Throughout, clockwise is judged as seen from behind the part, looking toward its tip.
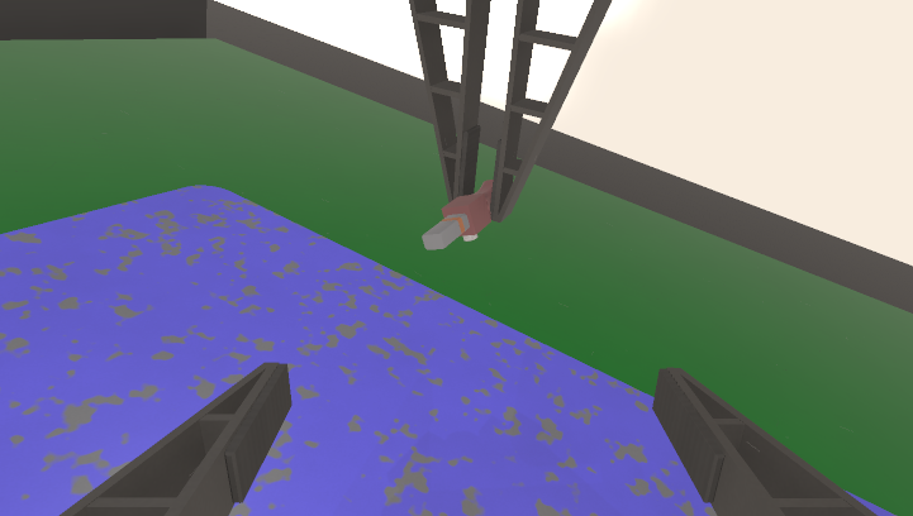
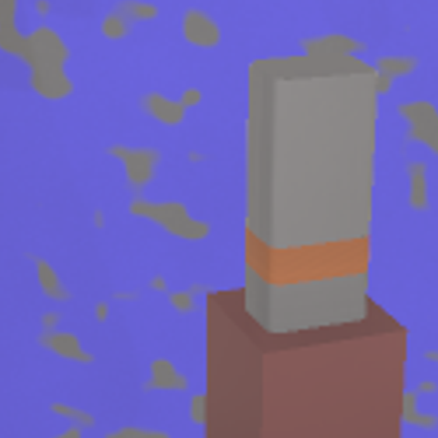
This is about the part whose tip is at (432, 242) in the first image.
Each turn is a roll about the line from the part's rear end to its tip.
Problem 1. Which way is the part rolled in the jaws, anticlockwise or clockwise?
clockwise

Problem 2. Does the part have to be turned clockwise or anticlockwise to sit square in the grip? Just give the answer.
anticlockwise
